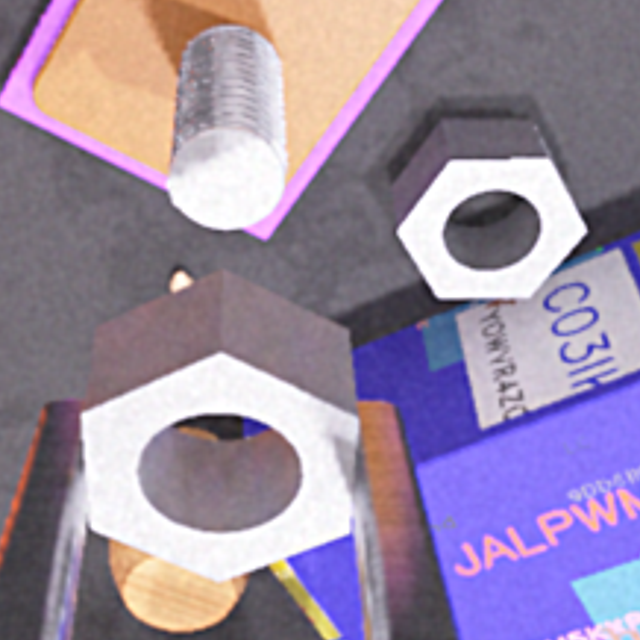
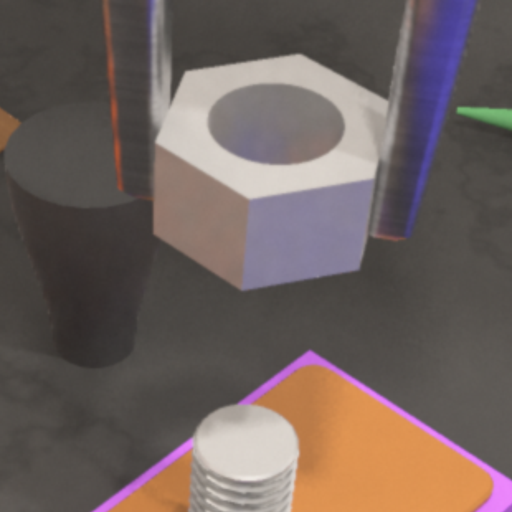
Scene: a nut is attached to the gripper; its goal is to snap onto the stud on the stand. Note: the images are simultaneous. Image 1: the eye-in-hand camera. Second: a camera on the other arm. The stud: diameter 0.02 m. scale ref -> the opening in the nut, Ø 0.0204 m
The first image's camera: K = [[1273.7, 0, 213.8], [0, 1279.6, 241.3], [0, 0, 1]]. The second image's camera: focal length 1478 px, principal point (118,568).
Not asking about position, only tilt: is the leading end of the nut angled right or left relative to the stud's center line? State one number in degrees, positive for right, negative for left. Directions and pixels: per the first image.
0
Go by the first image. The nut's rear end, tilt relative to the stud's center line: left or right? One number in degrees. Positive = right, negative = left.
0
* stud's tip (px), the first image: (226,180)
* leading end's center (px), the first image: (221,382)
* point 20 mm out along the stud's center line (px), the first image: (225,249)
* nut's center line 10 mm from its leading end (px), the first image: (220,435)
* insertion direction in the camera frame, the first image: [0.02, -0.56, 0.83]
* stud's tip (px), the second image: (246,439)
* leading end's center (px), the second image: (267,215)
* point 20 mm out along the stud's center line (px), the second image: (253,360)
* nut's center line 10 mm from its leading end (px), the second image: (272,162)
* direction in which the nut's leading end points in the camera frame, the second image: [0.00, 0.62, 0.78]
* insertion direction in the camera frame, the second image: [0.00, 0.62, 0.78]
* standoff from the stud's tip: 51 mm
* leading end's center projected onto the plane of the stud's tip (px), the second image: (246,439)
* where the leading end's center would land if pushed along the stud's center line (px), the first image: (226,180)
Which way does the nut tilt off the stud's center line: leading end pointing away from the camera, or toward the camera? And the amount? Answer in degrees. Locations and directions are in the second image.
0°
